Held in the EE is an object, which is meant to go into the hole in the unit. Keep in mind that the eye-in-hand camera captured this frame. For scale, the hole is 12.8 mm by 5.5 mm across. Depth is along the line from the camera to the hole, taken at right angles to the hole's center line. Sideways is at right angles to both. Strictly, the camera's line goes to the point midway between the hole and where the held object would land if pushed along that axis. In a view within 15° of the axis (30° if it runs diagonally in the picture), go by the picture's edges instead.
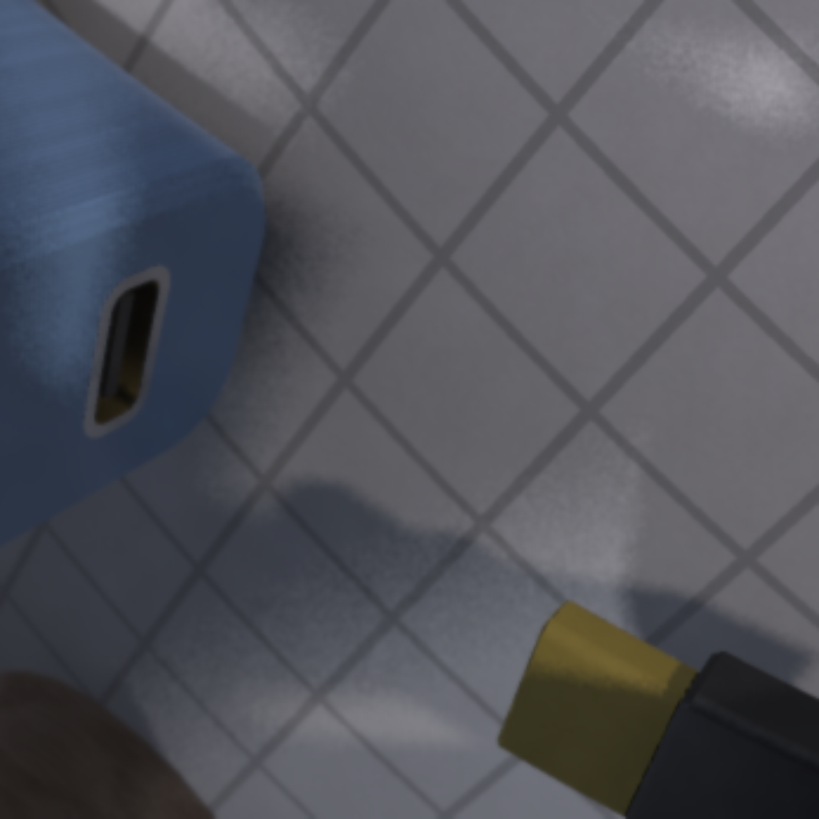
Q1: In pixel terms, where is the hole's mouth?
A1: [125, 353]
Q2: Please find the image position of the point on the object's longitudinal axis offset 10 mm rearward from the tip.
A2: [665, 748]
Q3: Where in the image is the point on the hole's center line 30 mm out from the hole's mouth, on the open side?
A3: [444, 581]
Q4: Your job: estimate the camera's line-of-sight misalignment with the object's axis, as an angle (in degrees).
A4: 81
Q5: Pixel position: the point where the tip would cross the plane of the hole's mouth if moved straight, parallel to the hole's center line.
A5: [98, 369]
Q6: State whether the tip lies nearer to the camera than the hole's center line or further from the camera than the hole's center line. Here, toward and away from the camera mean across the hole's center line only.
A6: nearer
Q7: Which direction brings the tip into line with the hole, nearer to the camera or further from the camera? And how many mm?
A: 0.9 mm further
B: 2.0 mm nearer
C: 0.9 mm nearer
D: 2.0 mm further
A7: D
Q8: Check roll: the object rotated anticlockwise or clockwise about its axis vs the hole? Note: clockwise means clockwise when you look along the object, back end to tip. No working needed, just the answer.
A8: clockwise
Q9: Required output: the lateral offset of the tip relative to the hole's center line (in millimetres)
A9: 3.1
